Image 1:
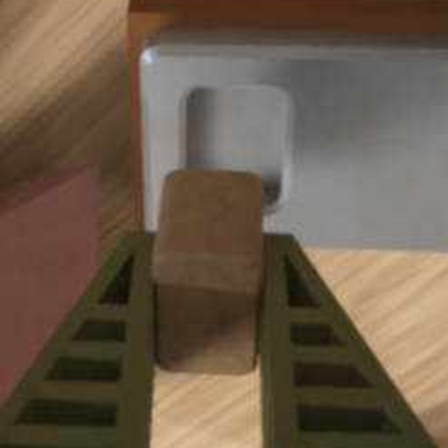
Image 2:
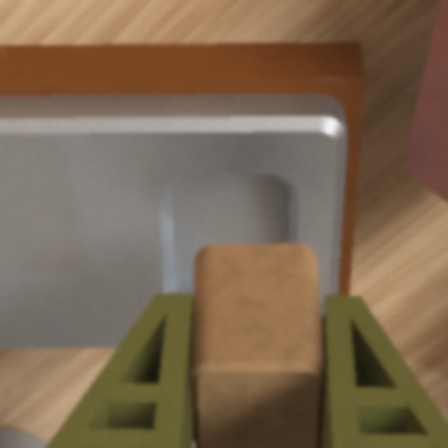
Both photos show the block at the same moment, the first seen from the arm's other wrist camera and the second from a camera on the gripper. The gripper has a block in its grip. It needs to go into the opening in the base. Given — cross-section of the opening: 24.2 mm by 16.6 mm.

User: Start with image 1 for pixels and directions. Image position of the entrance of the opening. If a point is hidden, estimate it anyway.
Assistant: [234, 153]
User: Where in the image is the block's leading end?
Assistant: [211, 228]
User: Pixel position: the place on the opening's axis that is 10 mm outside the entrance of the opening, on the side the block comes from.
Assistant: [234, 189]
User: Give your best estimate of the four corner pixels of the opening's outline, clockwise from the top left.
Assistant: [185, 90], [288, 92], [280, 211], [185, 208]
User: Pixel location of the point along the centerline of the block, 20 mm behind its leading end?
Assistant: [207, 310]
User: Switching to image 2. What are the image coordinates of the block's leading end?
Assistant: [254, 306]
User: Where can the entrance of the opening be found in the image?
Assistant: [229, 251]
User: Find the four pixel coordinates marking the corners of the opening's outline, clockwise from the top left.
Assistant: [167, 182], [290, 181], [286, 316], [173, 316]
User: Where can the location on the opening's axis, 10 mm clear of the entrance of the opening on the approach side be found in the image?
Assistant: [229, 297]
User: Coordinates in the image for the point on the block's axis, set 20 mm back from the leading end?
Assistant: [257, 421]
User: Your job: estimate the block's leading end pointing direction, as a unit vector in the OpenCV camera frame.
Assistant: [0.03, -0.68, 0.74]
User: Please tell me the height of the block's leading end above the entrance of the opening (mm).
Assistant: 15.9 mm
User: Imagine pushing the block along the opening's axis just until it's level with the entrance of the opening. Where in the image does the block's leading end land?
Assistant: [253, 232]
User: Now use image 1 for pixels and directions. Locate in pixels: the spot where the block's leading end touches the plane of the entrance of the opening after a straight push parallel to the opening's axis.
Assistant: [214, 169]
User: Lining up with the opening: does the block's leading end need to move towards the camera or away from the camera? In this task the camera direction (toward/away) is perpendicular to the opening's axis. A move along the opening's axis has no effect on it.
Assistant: towards
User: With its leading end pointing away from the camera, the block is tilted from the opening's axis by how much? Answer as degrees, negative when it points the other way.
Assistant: 3
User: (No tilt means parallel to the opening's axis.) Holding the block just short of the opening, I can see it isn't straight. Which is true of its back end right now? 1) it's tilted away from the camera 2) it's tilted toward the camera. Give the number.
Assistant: 2
